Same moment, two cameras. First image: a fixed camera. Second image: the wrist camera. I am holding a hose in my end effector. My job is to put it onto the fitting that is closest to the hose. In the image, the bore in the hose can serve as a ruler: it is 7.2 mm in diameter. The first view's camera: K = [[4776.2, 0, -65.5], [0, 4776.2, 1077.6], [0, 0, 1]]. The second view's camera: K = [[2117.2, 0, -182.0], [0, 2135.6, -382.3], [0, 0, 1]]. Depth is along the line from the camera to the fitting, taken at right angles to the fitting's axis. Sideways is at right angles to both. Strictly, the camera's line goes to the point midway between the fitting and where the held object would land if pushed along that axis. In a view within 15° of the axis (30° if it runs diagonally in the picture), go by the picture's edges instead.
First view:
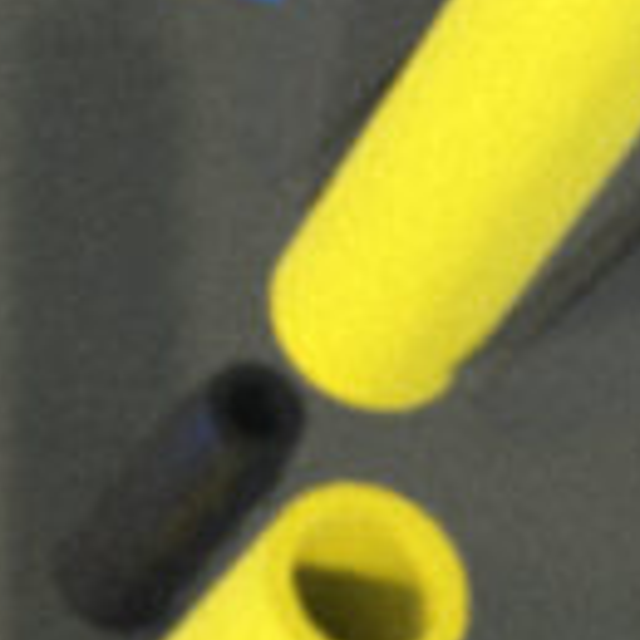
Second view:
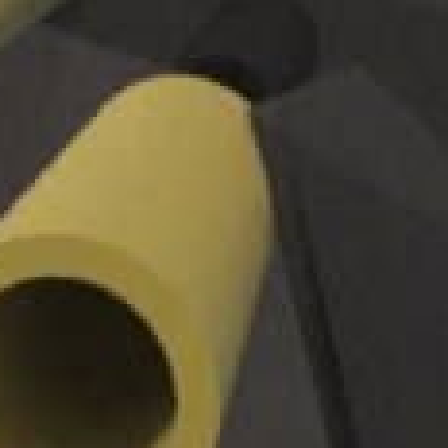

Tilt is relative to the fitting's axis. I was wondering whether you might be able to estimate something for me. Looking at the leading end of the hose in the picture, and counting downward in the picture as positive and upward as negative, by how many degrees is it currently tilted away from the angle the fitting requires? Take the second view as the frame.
+3°
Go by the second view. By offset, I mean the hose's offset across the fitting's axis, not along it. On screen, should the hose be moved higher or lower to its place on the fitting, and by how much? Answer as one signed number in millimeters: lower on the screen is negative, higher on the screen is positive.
+1 mm
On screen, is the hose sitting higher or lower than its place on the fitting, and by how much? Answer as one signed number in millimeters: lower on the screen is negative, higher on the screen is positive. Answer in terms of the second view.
-1 mm
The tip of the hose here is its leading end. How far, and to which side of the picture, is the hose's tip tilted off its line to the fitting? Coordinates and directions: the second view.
2° to the left
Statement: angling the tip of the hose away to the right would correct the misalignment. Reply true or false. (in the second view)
true
